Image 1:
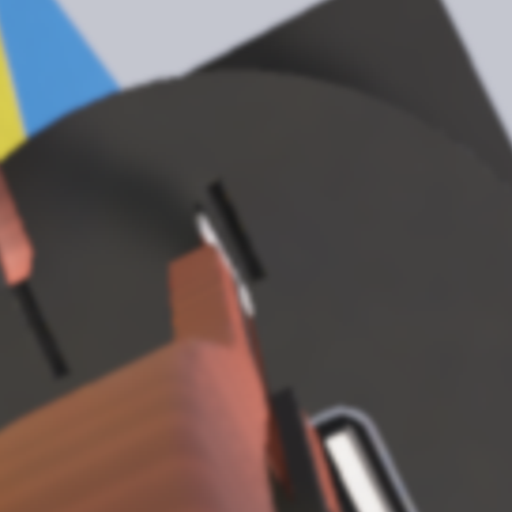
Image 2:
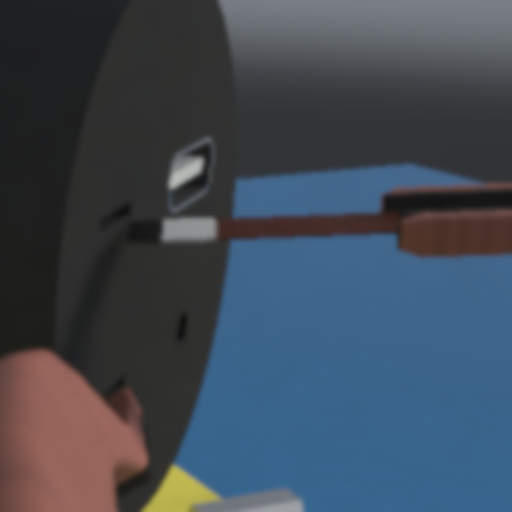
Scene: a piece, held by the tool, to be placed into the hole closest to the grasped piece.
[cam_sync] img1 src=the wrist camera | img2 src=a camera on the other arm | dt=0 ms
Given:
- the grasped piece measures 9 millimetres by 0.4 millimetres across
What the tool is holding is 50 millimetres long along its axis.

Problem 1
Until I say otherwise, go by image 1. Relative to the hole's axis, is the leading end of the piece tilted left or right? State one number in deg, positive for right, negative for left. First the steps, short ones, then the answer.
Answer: Leading end at (219, 243)
10 mm back along its center line: (226, 274)
If it were straight, that would be at (202, 248)
The difference has a component of 22.8 px right
At about 11.07 px/mm, that's 22.8 / 11.07 = 2.1 mm
Its rear end leans asin(2.1 / 10) = 12° that way, so its leading end points left
Final answer: -12

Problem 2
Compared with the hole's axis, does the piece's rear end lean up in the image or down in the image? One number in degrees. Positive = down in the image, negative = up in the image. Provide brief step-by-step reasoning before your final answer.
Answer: Leading end at (219, 243)
10 mm back along its center line: (226, 274)
If it were straight, that would be at (202, 248)
The difference has a component of 25.4 px down in the image
At about 11.26 px/mm, that's 25.4 / 11.26 = 2.3 mm
Its rear end leans asin(2.3 / 10) = 13° that way, so its leading end points up in the image
Final answer: 13

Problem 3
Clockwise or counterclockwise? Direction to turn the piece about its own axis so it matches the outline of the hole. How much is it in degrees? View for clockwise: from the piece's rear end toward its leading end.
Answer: 2° clockwise
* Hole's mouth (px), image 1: (233, 230)
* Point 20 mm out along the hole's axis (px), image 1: (199, 240)
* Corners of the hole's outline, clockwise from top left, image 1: (203, 186), (217, 179), (263, 275), (250, 281)
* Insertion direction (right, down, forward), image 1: [0.21, -0.10, 0.97]
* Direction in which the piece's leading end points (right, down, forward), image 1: [0.00, -0.33, 0.95]
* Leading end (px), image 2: (128, 232)
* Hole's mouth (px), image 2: (115, 218)
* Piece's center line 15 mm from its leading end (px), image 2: (259, 227)
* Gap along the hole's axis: 1.5 mm
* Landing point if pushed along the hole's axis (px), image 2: (117, 230)
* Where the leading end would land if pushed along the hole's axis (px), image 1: (222, 242)

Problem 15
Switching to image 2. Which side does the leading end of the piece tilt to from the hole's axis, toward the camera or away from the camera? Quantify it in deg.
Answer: 16° toward

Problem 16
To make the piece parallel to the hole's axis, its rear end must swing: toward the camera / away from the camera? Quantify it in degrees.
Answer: 16° toward
